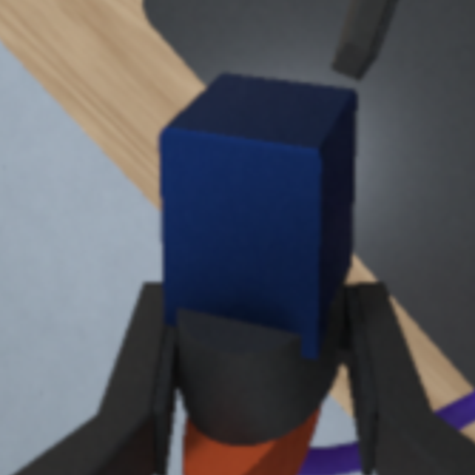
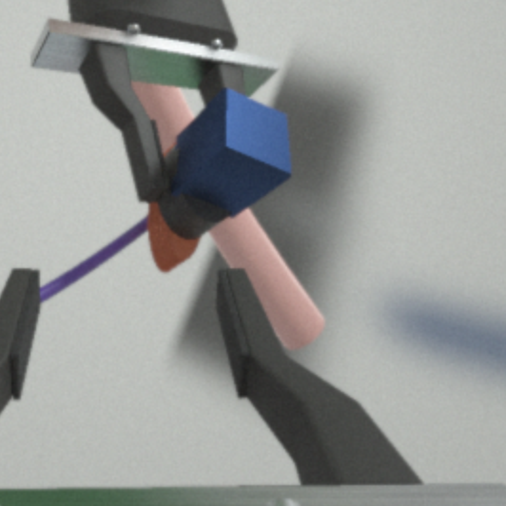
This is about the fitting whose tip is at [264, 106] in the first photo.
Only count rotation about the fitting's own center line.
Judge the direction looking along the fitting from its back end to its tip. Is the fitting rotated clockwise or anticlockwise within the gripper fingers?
Anticlockwise
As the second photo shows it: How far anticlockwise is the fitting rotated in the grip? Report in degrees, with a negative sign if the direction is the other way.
-19
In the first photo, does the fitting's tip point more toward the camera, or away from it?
Toward
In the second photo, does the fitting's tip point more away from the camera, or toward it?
Toward
